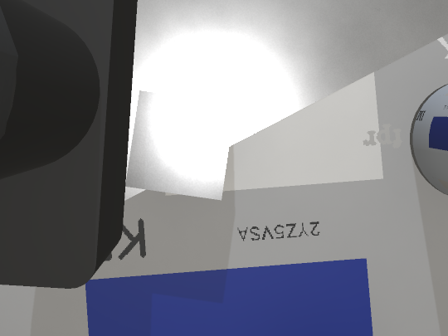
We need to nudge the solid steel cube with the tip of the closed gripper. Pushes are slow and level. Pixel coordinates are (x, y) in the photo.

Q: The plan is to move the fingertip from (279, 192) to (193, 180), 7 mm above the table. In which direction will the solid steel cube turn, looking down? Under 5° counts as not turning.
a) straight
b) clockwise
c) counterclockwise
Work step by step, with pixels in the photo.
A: In the photo, it goes mostly left.
The center of mass is at (183, 142).
The push's line passes below the center of mass.
Pushing left, below the center of mass, turns it clockwise.
Answer: b
